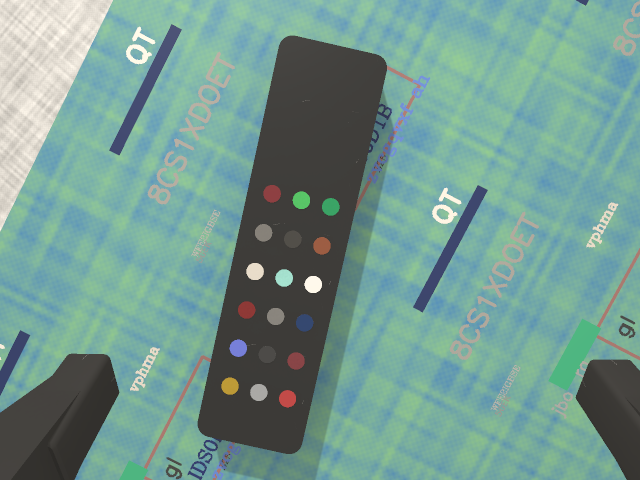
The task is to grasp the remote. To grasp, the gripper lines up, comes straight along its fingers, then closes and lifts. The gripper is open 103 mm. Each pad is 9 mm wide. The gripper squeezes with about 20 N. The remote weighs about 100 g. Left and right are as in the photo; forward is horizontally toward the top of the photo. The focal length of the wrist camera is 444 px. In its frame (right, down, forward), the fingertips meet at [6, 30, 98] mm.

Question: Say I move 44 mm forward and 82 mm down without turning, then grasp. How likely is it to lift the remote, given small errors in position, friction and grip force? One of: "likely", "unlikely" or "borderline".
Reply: unlikely
